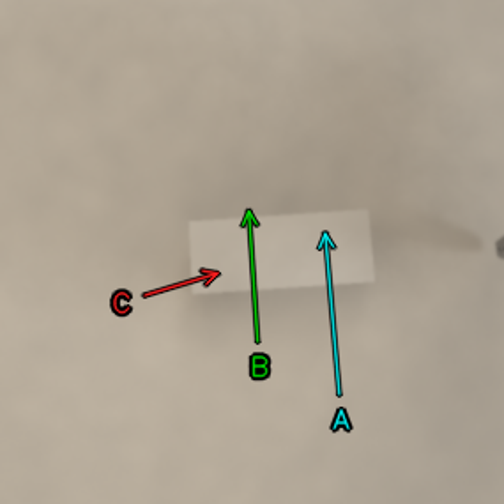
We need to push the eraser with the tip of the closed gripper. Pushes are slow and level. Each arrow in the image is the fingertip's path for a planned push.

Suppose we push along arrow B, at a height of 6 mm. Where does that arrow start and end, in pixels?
From (257, 341) to (248, 211)

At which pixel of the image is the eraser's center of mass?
(280, 252)

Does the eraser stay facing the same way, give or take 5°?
No
